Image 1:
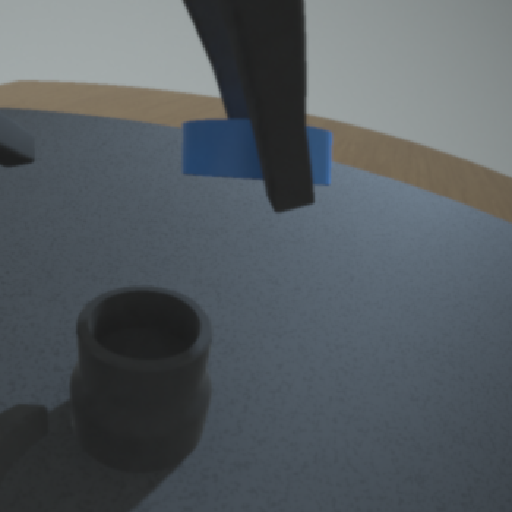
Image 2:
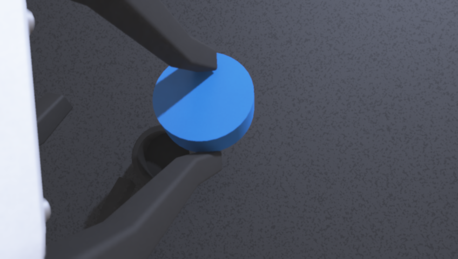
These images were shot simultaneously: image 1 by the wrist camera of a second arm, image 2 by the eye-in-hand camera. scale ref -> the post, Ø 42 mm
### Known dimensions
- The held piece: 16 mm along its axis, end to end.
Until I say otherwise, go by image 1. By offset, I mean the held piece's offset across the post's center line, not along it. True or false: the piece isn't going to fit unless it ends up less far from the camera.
True

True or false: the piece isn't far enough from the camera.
False

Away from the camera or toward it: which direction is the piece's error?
Away from the camera.

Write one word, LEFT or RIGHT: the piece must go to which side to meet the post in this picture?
LEFT

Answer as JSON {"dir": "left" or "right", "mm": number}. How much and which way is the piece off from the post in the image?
{"dir": "right", "mm": 29.6}

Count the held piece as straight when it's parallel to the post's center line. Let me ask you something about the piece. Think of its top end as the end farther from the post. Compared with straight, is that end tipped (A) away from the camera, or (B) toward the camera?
A

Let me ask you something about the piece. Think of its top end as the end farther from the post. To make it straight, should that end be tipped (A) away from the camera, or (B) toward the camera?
B

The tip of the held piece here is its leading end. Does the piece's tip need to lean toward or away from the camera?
It needs to lean away from the camera.
